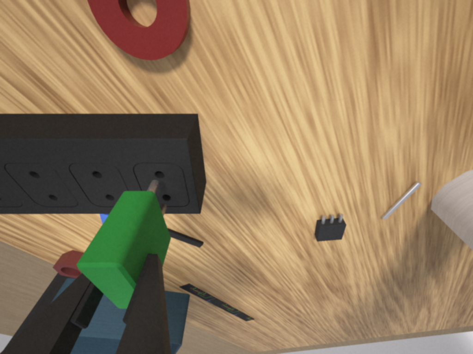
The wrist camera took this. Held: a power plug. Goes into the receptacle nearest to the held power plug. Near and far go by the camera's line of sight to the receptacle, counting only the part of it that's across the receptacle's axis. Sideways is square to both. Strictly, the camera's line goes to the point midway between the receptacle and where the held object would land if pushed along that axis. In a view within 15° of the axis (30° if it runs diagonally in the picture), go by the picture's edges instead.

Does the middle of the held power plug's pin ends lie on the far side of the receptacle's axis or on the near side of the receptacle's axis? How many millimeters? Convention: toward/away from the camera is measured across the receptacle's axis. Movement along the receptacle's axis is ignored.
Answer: 0 mm
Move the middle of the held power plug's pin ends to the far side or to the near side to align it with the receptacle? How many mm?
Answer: 0 mm
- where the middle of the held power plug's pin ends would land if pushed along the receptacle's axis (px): (163, 186)
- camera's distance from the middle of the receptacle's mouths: 13.2 cm
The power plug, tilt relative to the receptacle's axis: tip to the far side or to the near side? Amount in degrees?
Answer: 0°
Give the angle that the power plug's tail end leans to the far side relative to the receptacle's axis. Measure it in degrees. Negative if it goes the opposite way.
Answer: 0
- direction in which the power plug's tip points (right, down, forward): [0.00, -0.62, 0.78]
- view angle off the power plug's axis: 47°
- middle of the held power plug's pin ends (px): (160, 194)
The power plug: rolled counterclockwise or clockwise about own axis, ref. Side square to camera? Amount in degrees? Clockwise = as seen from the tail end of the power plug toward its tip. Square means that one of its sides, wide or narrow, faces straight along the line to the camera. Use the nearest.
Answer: 29° counterclockwise
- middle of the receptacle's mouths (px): (163, 186)
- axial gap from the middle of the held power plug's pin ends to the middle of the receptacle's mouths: 7 mm
